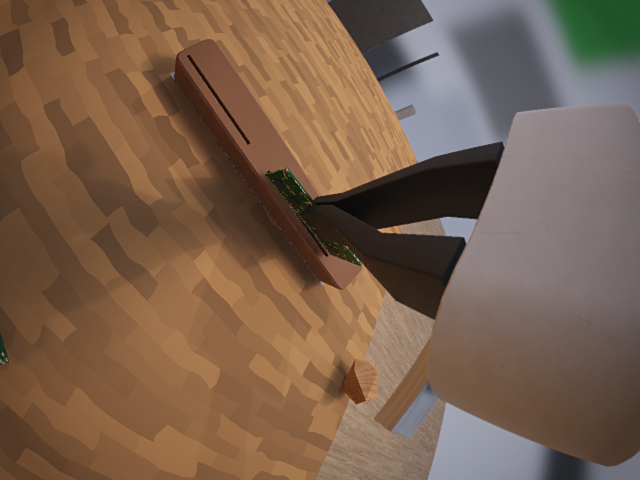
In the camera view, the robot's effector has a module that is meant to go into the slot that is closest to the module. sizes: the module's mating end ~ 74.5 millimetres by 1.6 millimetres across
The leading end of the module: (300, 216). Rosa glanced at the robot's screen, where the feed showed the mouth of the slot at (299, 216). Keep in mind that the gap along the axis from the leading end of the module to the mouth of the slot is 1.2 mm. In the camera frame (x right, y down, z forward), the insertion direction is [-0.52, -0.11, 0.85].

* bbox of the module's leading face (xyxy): [265, 175, 330, 253]
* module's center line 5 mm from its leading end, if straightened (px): (303, 216)
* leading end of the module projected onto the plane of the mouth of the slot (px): (299, 216)

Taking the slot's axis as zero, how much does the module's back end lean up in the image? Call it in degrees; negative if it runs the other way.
-2

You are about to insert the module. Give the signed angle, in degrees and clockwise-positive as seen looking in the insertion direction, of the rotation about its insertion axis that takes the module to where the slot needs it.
+4°

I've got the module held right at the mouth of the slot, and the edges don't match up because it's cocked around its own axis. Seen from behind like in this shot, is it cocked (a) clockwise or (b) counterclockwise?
b

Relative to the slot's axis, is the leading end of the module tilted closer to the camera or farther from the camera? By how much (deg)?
3° farther

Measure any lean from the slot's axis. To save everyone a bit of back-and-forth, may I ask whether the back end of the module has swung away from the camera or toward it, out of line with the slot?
Toward
